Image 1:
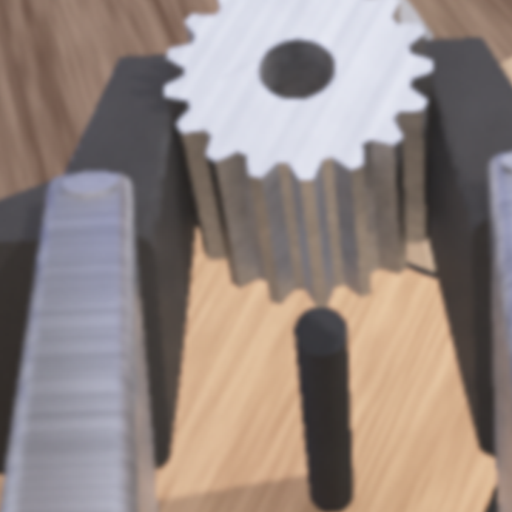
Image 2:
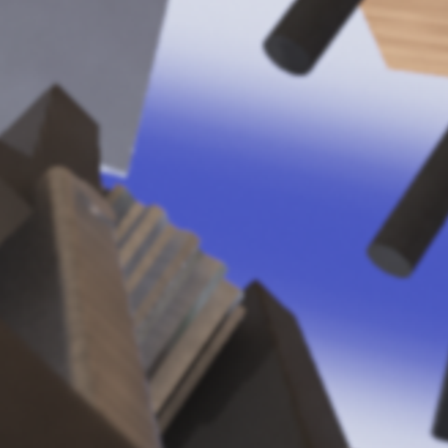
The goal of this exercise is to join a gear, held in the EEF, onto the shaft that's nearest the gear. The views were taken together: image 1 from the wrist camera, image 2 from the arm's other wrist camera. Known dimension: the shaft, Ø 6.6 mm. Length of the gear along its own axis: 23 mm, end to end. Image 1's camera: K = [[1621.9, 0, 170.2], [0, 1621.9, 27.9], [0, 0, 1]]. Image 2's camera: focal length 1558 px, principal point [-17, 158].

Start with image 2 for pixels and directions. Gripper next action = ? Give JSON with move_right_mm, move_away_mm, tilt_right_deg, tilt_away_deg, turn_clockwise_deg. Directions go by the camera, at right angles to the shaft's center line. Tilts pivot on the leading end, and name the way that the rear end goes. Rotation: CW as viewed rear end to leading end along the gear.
{"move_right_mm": 0.0, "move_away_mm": 0.0, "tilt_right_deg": -1, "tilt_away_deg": -3, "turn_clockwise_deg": 0}
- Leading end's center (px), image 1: [312, 201]
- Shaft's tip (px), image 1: [320, 330]
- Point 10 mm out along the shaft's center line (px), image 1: [318, 291]
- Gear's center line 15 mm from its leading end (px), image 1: [302, 116]
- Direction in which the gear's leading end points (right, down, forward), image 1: [0.13, 0.64, 0.76]
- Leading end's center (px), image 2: [144, 248]
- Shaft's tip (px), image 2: [287, 56]
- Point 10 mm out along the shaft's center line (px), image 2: [241, 117]
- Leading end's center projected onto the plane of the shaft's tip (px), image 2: [287, 56]
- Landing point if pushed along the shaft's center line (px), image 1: [320, 331]
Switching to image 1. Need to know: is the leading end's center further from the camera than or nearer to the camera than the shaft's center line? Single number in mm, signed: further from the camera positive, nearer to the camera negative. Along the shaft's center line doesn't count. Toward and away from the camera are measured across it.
0
